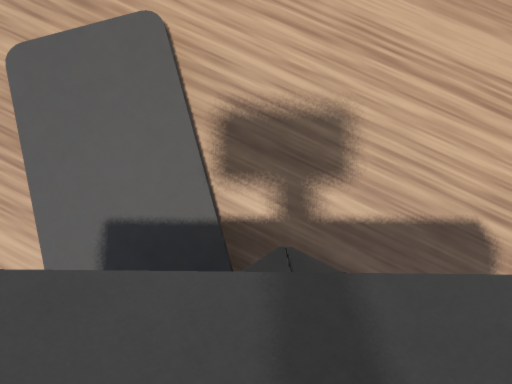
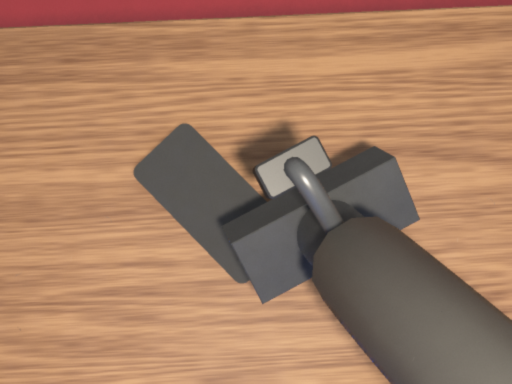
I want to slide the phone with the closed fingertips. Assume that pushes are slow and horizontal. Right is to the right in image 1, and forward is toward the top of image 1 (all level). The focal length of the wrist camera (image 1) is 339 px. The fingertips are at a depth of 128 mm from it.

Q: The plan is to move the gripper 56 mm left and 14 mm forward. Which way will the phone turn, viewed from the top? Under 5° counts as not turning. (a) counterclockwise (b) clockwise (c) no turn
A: b

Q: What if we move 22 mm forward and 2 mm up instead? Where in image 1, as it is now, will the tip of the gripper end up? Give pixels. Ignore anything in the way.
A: [284, 199]
